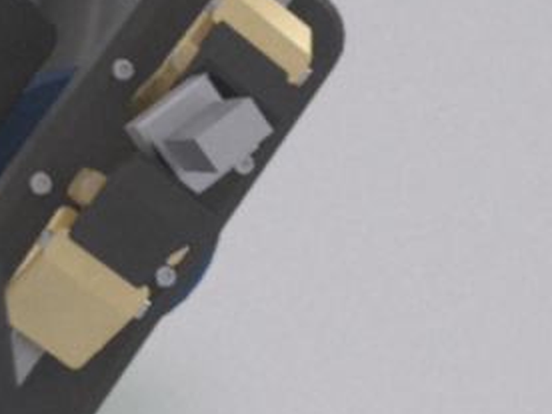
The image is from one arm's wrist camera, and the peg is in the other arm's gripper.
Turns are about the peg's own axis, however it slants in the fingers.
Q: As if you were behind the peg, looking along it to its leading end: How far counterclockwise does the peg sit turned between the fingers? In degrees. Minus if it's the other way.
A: 16

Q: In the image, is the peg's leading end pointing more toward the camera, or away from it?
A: Toward

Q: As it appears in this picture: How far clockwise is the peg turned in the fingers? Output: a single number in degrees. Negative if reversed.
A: 16
